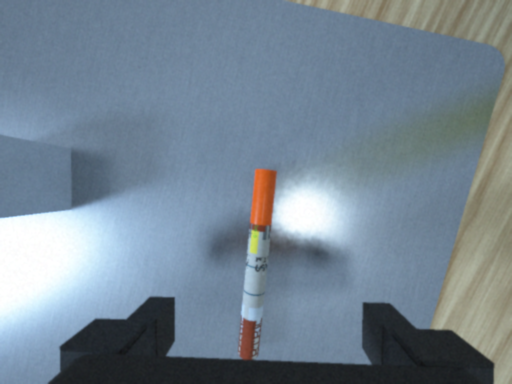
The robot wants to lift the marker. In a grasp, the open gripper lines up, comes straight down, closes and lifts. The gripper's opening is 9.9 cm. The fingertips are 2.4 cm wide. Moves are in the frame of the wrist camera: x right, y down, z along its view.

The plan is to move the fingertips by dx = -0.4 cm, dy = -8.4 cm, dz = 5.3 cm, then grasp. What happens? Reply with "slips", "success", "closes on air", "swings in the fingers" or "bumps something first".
success

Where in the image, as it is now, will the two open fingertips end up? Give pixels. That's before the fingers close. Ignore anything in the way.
(194, 173) and (322, 172)

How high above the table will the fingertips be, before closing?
0.3 cm
